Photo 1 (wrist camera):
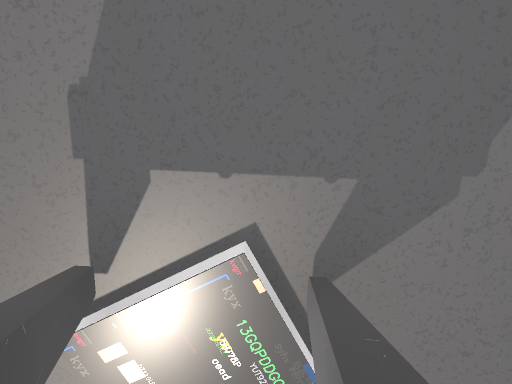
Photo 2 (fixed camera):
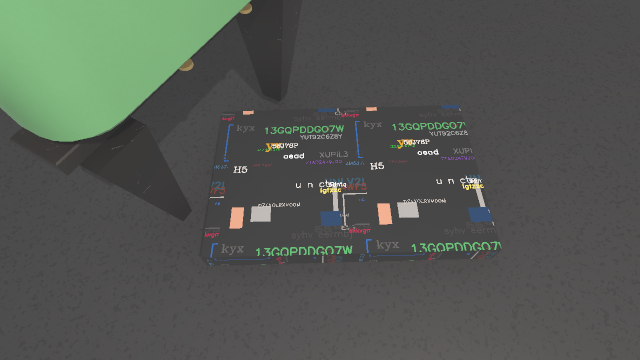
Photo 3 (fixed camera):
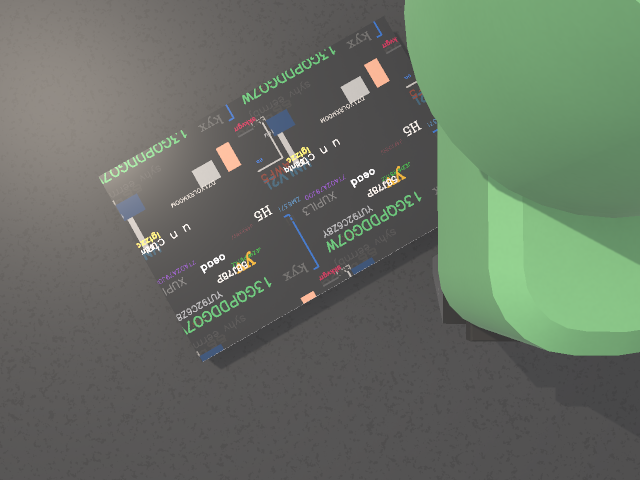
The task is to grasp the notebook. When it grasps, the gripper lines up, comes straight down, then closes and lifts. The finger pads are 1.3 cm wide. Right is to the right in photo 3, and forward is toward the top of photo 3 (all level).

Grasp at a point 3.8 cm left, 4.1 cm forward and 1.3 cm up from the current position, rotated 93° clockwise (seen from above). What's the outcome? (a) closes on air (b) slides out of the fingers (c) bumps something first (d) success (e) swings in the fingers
a
